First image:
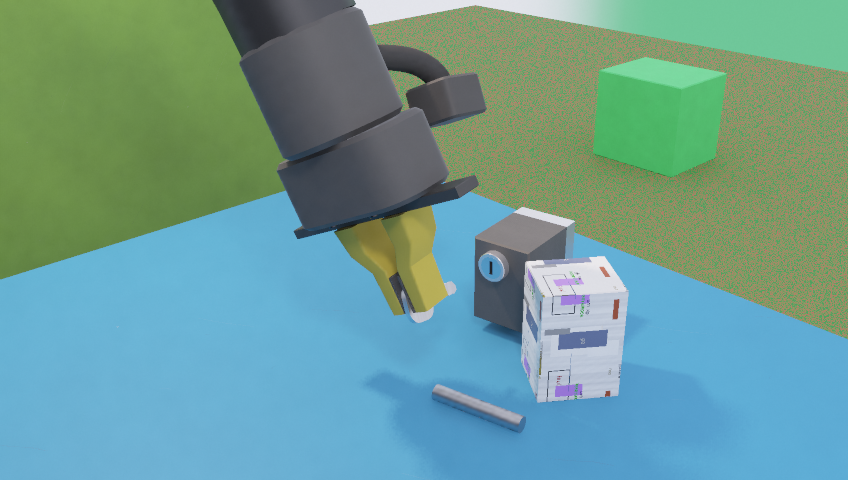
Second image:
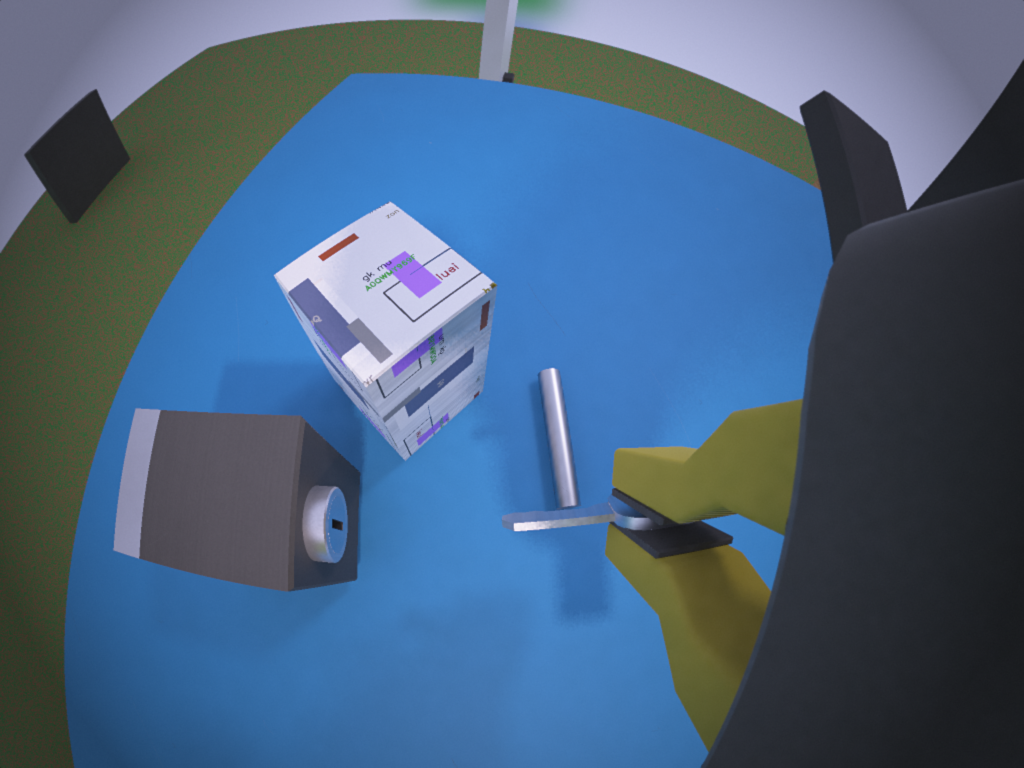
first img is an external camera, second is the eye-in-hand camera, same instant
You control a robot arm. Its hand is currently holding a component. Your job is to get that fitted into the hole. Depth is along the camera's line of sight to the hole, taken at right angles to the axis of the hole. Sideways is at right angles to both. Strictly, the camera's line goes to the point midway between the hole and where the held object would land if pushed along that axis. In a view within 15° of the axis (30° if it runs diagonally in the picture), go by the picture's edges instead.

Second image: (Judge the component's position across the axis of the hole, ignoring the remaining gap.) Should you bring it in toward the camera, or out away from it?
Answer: Out away from it
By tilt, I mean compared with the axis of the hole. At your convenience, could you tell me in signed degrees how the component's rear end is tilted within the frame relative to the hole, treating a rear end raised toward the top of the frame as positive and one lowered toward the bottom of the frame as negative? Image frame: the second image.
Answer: +2°
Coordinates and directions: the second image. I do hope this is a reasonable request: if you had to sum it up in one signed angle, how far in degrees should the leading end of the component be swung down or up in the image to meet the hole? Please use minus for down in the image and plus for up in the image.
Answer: +2°
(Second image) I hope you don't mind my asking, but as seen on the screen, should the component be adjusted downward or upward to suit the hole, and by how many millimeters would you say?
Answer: Downward, 2 mm
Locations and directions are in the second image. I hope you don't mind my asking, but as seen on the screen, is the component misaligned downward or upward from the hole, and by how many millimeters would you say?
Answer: Upward, 2 mm
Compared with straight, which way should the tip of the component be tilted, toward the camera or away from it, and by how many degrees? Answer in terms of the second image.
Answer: Toward the camera, 11°
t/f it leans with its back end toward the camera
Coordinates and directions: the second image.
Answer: true
